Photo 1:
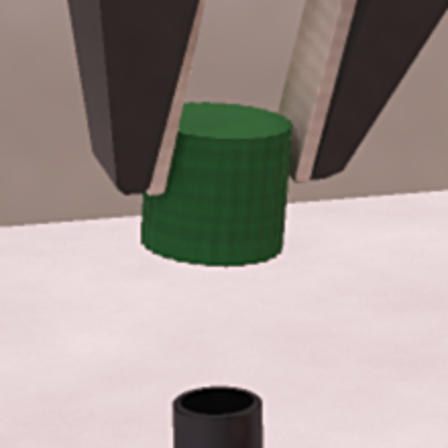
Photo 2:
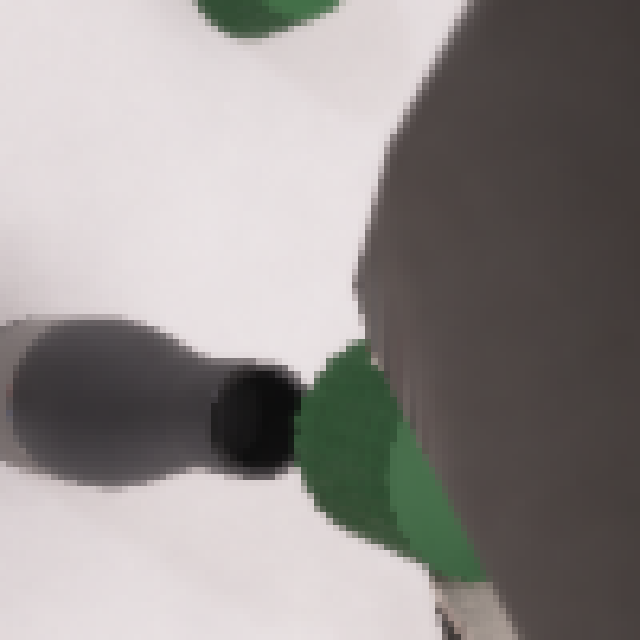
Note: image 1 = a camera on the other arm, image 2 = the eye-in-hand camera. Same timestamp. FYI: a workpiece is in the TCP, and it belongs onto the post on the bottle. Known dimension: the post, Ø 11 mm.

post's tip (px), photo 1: (217, 401)
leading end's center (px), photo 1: (211, 243)
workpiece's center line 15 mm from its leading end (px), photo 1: (219, 121)
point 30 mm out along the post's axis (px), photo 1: (209, 159)
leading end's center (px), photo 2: (391, 435)
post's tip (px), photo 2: (263, 421)
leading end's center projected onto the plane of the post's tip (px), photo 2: (279, 422)
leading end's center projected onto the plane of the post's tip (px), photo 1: (216, 396)
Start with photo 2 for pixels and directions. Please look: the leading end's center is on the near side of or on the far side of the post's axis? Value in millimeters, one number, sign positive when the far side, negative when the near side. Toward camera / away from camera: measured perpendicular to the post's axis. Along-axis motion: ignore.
2
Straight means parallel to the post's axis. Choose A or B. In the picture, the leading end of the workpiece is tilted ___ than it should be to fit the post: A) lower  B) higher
B
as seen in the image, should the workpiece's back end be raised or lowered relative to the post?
it should be raised.
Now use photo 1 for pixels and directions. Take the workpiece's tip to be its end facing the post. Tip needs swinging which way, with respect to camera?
Toward the camera.
